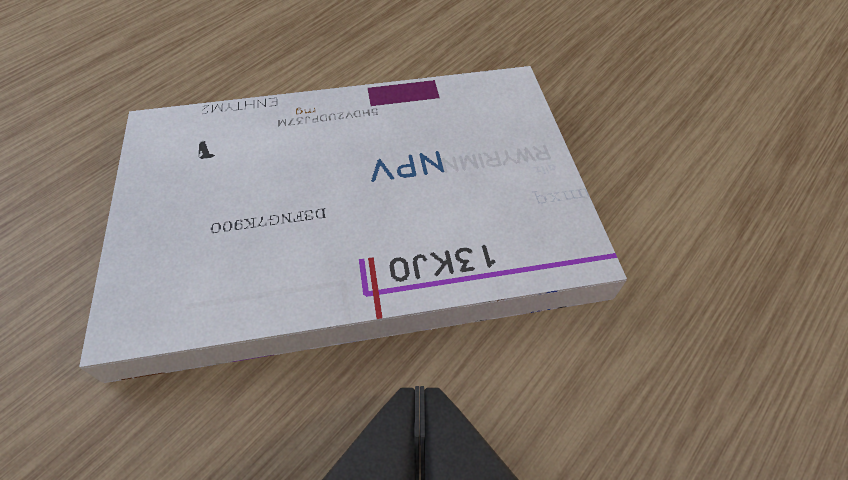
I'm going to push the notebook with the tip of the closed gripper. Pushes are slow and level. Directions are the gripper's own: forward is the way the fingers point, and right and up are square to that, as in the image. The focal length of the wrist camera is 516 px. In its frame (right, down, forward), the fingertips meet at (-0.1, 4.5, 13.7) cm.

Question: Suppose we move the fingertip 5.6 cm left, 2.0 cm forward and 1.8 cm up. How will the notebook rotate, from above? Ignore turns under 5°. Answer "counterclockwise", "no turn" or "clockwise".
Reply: clockwise
